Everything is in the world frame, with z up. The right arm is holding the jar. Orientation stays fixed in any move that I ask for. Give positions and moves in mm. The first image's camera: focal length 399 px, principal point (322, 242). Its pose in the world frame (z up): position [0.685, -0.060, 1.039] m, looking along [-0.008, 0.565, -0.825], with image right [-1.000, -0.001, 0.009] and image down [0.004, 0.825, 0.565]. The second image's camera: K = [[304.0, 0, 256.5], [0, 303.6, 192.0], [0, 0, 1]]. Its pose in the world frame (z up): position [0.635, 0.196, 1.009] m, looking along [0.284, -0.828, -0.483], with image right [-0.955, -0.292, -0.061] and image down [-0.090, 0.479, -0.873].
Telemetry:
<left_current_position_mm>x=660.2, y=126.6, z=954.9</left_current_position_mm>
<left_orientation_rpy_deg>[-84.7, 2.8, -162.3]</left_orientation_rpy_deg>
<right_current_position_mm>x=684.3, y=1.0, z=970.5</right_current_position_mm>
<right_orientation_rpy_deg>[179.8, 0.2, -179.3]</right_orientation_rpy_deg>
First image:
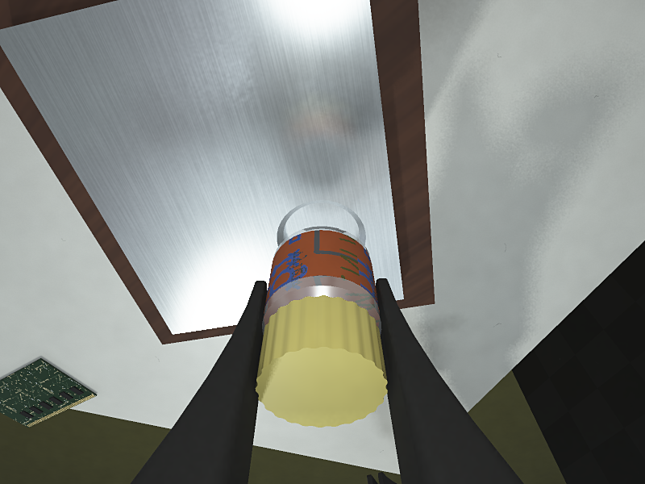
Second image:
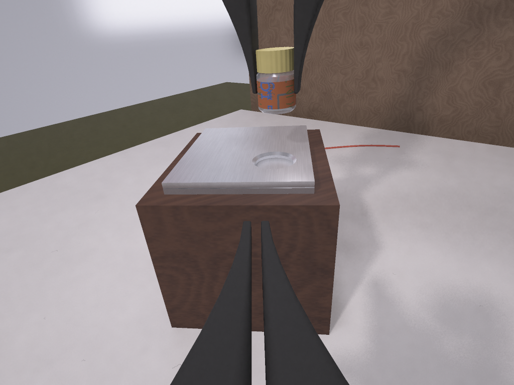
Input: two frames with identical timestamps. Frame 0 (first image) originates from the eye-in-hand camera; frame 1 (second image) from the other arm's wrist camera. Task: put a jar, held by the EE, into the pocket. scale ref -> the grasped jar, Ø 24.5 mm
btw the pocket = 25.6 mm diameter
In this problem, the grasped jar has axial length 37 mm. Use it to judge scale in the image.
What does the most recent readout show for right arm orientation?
[179.8, 0.2, -179.3]
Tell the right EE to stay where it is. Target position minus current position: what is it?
x=0.0, y=0.0, z=0.0
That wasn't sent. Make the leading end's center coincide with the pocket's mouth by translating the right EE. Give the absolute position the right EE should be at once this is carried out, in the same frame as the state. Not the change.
x=684.2, y=14.1, z=940.7
